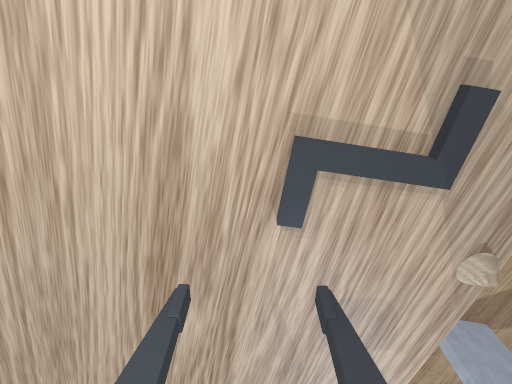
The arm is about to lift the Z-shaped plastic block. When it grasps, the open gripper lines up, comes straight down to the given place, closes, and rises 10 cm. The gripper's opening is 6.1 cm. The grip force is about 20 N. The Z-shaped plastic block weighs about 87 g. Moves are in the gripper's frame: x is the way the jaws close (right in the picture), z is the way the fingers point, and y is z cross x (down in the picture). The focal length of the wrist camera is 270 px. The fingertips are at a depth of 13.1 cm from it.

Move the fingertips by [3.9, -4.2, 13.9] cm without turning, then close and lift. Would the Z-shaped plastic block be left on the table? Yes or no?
Yes

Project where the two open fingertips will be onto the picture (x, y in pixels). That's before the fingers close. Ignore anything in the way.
[264, 136] and [333, 137]

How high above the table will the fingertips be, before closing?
0.9 cm
